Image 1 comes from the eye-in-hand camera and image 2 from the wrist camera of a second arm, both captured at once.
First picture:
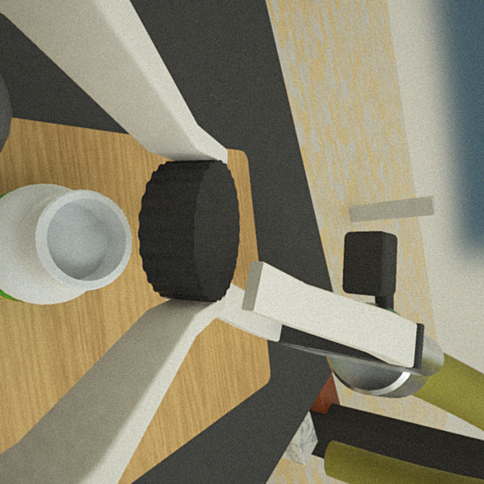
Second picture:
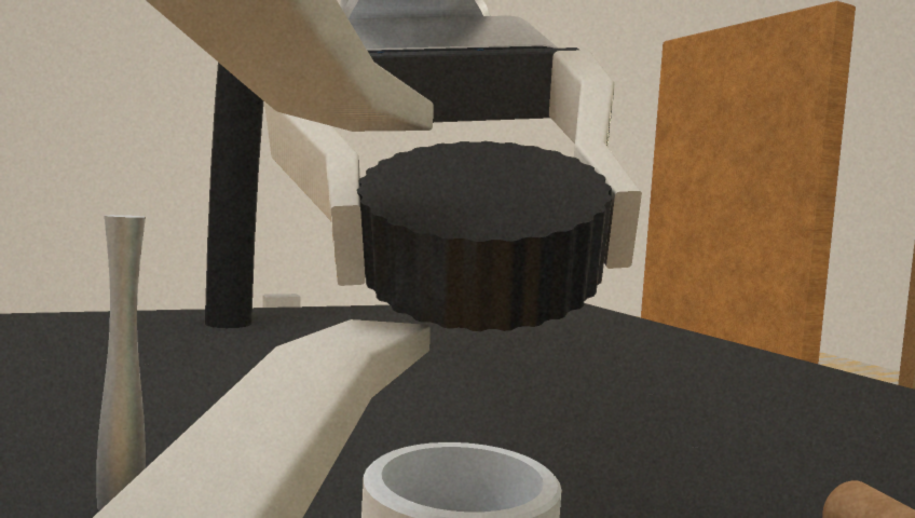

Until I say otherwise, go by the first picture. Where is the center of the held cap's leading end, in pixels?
(174, 230)

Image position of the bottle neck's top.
(90, 239)

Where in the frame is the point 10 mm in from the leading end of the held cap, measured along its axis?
(198, 231)

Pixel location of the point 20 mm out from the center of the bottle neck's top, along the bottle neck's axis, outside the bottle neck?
(114, 237)

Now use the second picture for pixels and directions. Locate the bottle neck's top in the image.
(462, 475)

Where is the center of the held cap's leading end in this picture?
(481, 263)

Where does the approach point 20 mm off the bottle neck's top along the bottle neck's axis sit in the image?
(467, 392)

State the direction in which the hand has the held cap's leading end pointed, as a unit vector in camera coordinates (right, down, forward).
[0.00, 0.88, 0.48]

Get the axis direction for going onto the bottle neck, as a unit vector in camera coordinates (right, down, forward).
[-0.06, 0.99, 0.09]

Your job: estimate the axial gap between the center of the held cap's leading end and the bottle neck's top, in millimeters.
50.8

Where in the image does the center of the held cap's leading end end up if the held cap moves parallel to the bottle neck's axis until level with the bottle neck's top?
(468, 487)

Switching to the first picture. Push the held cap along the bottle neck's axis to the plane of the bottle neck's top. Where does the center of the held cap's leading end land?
(103, 238)

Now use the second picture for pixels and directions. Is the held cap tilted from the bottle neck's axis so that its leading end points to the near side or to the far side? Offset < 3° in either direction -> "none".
far side

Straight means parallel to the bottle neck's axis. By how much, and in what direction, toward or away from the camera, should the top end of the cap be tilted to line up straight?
24° away from the camera

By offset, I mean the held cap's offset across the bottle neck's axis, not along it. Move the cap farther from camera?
Yes

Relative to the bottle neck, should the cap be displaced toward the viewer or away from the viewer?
Away from the viewer

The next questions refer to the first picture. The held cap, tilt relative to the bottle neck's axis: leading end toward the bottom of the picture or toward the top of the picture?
up
